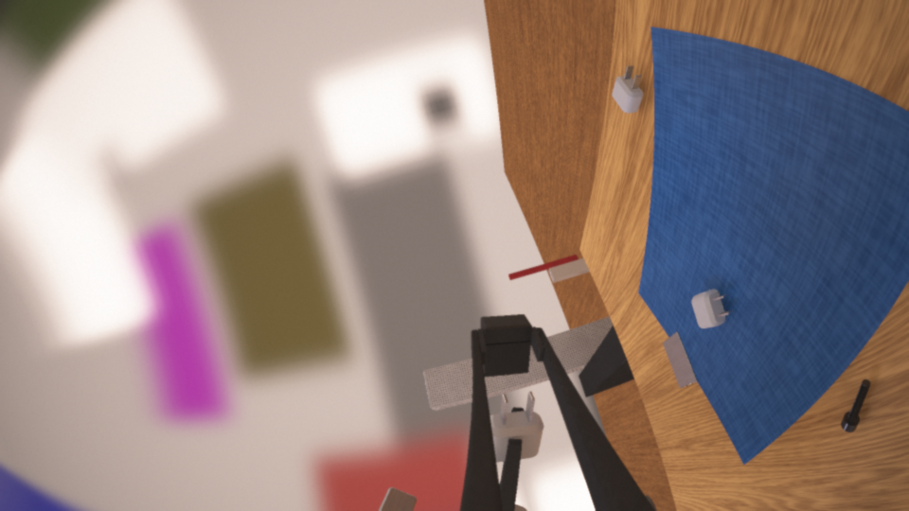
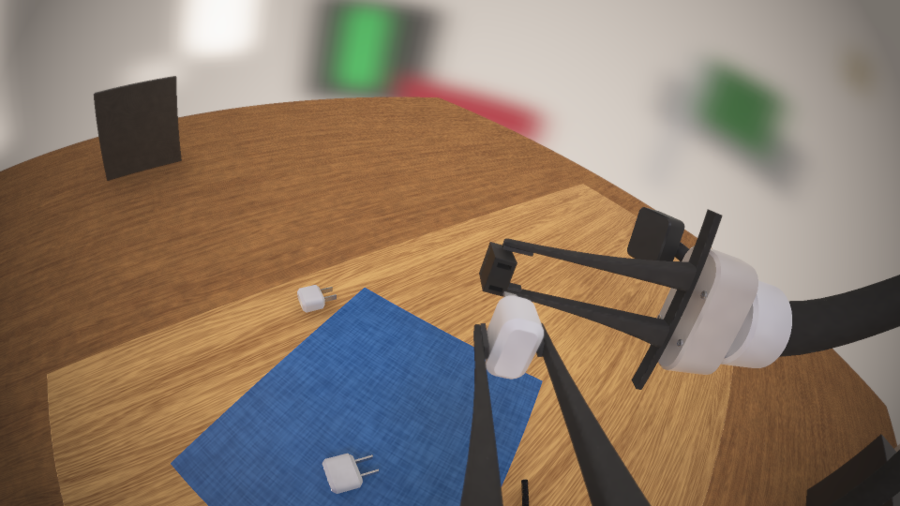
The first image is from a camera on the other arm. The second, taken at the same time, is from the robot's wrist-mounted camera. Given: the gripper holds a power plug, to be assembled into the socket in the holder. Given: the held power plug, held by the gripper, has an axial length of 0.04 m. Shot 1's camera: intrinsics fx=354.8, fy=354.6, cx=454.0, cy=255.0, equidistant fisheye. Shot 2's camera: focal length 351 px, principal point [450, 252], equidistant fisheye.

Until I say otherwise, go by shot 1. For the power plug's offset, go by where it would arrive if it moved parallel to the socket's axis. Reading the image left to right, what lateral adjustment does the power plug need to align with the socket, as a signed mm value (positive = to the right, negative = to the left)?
-7.8 mm
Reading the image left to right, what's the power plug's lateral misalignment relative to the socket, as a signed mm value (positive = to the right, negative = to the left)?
+7.8 mm
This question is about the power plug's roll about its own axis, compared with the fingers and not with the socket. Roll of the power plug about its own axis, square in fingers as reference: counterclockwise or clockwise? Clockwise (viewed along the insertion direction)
clockwise
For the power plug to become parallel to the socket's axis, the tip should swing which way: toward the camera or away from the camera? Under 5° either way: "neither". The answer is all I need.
neither
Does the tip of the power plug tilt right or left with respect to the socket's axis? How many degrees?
1.4° right
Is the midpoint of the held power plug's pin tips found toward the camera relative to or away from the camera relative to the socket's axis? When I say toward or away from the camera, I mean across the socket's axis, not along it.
toward
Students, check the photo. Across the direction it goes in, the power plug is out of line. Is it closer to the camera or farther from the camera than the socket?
Closer
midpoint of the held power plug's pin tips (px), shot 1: [518, 396]
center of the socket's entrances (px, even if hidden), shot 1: [503, 368]
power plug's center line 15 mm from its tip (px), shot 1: [515, 419]
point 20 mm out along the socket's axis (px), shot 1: [501, 403]
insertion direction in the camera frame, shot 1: [-0.02, -0.97, -0.25]
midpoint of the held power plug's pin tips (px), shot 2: [505, 305]
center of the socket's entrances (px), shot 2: [500, 277]
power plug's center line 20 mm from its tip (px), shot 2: [509, 327]
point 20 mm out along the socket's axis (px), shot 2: [505, 296]
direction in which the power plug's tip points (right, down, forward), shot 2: [0.04, -0.33, 0.94]
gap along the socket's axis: 14.5 mm
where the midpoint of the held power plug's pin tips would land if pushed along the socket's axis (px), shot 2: [500, 291]
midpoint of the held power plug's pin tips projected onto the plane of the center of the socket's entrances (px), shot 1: [520, 370]
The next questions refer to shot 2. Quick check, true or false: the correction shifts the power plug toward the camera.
True
